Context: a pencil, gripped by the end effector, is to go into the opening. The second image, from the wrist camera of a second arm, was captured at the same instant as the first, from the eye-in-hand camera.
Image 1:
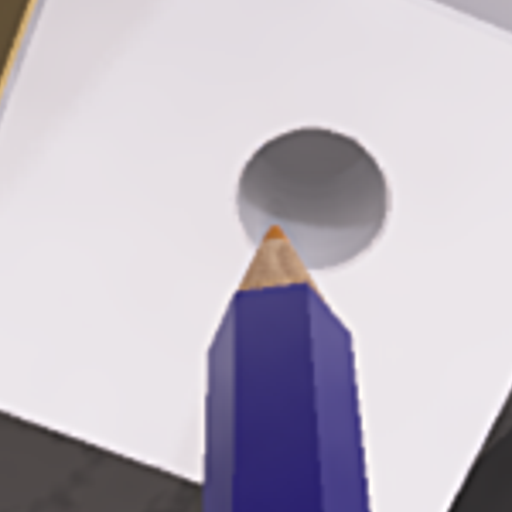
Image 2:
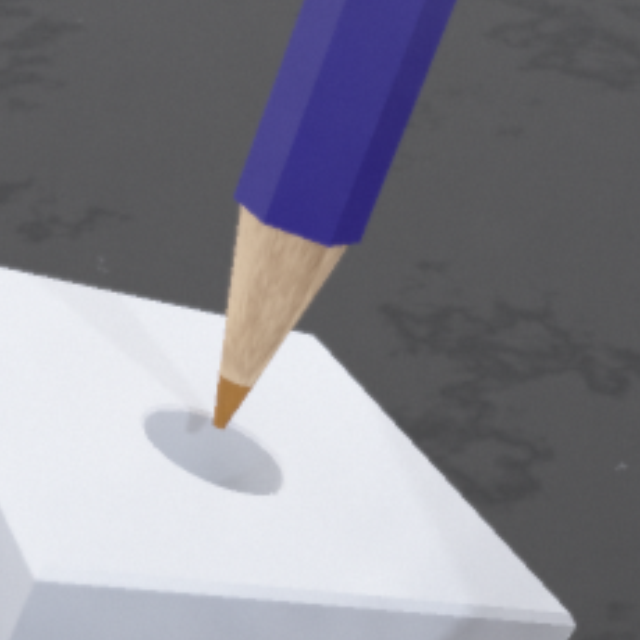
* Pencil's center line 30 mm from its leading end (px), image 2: [345, 92]
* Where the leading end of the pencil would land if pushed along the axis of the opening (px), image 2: [217, 427]

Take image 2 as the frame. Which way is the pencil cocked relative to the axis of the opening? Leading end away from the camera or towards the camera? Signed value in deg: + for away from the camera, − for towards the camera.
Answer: 0

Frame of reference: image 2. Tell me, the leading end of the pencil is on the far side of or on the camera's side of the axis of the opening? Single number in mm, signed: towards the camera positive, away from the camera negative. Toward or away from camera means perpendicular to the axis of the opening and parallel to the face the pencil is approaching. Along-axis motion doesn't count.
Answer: -4
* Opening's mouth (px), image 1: [311, 201]
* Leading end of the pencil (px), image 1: [274, 230]
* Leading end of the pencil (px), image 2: [218, 426]
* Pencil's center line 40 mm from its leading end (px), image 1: [285, 499]
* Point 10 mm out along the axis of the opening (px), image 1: [311, 247]
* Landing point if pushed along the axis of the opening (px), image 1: [274, 229]
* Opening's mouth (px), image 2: [215, 447]
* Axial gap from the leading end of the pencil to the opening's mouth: 0 mm
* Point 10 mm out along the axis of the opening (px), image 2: [265, 344]
